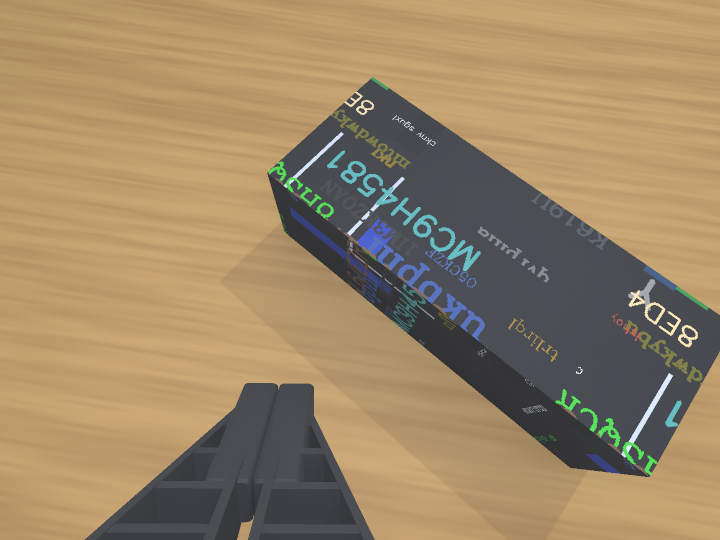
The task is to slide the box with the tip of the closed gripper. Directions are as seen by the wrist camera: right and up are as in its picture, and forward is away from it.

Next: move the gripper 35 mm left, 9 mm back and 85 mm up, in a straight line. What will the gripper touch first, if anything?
Nothing

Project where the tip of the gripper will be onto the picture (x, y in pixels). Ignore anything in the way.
(121, 42)

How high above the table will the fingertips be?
56 mm

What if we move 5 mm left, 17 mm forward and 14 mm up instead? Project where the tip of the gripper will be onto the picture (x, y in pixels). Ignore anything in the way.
(271, 335)

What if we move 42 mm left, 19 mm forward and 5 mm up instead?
(146, 362)

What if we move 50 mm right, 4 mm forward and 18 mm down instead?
(474, 466)

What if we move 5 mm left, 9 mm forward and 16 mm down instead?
(267, 450)
